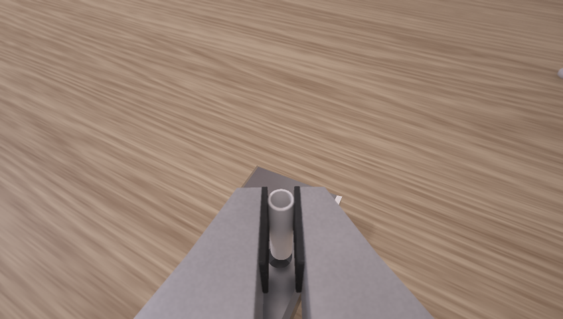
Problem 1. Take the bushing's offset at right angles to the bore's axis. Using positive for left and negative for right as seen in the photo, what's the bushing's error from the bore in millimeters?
-0.6 mm
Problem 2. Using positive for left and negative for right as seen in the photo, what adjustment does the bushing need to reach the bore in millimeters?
+0.6 mm
